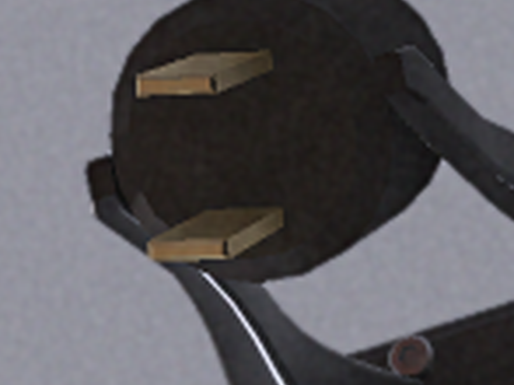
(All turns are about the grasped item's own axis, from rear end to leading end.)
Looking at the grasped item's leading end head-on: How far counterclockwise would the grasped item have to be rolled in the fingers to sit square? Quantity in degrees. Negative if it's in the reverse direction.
17
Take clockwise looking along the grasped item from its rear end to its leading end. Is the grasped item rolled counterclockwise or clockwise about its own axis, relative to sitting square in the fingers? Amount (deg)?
Counterclockwise, 17 degrees
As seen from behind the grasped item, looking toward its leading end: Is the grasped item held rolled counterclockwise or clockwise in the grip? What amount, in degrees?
Counterclockwise, 17 degrees
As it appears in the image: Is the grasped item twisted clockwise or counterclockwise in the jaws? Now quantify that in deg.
Clockwise, 17 degrees
